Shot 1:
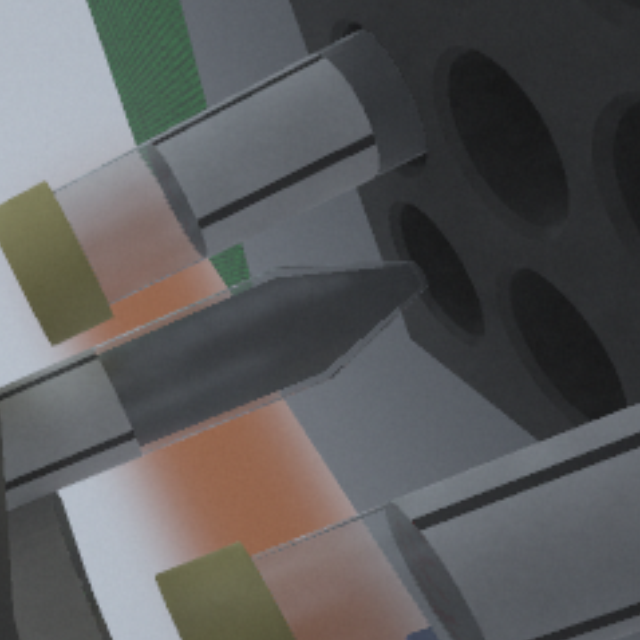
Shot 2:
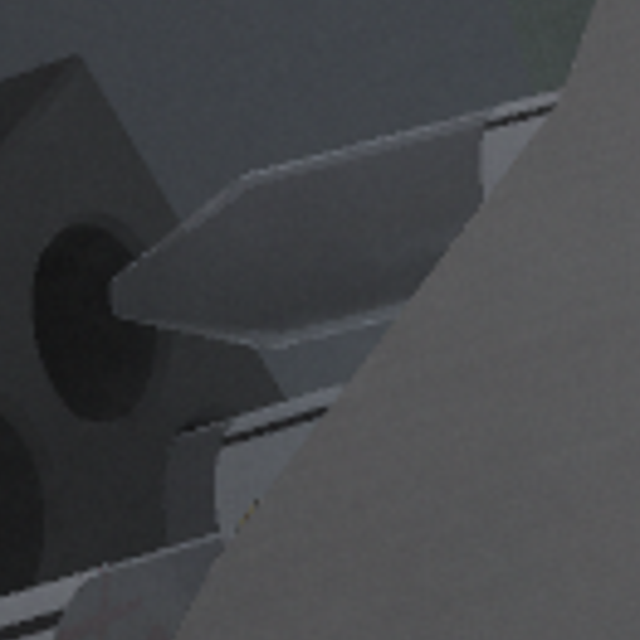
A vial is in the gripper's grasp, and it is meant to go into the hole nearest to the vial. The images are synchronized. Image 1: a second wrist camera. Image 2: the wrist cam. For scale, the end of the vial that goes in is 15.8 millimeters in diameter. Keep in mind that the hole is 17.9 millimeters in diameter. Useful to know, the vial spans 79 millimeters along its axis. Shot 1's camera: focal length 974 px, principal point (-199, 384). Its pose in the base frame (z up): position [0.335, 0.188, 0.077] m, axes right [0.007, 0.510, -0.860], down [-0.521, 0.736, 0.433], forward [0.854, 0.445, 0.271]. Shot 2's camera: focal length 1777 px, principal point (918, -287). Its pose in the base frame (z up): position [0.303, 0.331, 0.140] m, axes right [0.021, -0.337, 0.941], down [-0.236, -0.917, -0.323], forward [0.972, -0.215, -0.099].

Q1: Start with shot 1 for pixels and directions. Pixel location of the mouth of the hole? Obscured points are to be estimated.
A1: (434, 272)

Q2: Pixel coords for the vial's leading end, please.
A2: (418, 274)

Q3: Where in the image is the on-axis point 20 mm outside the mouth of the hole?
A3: (272, 345)

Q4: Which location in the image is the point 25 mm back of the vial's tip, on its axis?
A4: (220, 357)

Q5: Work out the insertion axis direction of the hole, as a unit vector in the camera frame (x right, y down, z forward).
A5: [0.86, -0.43, -0.27]

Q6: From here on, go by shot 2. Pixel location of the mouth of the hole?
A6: (105, 318)

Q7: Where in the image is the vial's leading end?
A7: (122, 297)

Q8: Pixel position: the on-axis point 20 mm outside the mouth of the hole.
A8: (305, 254)

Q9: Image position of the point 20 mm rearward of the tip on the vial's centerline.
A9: (323, 244)

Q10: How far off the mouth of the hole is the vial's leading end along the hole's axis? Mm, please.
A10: 1.1 mm

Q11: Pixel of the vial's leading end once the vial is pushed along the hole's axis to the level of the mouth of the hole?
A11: (111, 300)

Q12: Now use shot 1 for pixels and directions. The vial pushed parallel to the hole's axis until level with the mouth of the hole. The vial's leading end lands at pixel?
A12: (427, 270)

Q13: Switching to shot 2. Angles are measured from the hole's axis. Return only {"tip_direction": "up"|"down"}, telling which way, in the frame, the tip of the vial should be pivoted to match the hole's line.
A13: {"tip_direction": "down"}

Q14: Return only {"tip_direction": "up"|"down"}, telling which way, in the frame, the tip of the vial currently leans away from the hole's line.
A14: {"tip_direction": "up"}

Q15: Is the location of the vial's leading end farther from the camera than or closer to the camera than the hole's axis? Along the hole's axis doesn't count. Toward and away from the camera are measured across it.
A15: farther

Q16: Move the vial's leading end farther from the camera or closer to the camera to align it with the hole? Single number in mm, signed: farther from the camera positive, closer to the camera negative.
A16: -1.5

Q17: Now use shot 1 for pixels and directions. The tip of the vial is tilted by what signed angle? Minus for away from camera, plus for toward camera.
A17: -2°

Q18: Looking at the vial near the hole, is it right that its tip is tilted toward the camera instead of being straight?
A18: No
